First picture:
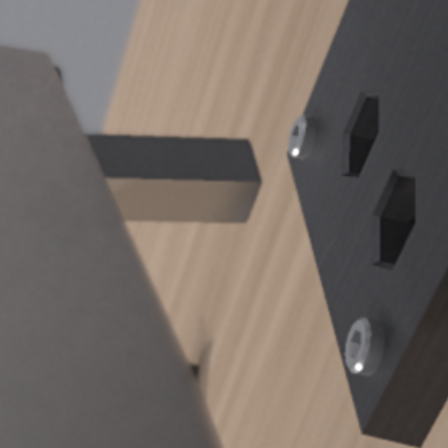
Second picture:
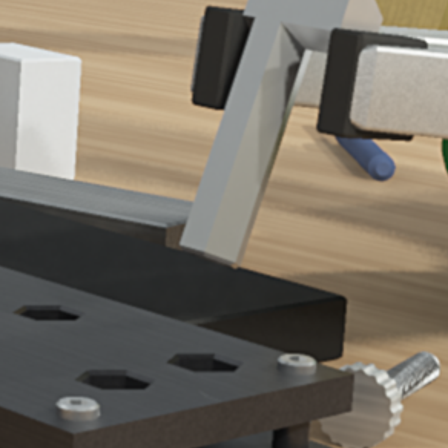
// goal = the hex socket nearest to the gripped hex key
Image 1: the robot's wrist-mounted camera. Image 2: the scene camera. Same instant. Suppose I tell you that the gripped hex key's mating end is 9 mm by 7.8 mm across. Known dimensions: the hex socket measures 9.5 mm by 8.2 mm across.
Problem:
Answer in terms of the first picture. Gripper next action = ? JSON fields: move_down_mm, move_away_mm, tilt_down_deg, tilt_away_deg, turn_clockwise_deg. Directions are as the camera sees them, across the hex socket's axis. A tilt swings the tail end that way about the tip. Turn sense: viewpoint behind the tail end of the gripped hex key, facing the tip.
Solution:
{"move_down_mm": 0.4, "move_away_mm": -0.6, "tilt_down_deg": -10, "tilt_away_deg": 18, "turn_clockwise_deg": 2}
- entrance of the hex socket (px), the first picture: [392, 218]
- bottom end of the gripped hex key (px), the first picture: [239, 180]
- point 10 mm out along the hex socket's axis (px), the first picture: [283, 194]
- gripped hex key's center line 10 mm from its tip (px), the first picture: [140, 177]
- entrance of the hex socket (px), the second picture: [205, 362]
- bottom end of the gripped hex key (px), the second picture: [208, 259]
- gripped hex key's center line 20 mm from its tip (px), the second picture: [256, 116]
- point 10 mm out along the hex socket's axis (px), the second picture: [210, 289]
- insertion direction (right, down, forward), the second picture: [-0.07, 0.99, 0.15]
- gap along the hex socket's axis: 14 mm
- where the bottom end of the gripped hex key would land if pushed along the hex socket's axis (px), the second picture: [201, 363]
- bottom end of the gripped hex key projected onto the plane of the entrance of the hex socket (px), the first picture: [391, 214]
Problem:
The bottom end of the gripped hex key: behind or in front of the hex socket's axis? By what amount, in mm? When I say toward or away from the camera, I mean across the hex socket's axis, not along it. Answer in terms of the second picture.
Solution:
0 mm
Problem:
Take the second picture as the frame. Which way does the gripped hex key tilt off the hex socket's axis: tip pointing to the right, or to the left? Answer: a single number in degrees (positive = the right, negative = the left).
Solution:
-14.3
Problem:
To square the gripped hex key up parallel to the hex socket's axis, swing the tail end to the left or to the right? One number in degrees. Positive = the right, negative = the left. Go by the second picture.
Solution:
-14.3
